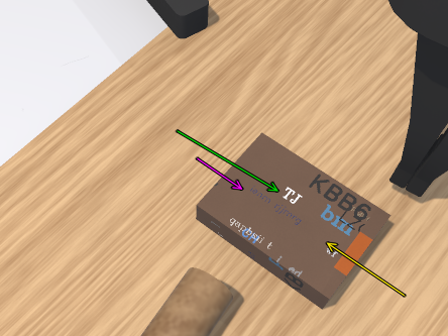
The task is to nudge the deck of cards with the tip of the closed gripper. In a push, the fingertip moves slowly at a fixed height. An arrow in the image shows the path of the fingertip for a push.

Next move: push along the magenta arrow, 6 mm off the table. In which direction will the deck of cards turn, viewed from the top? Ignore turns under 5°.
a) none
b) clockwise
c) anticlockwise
a
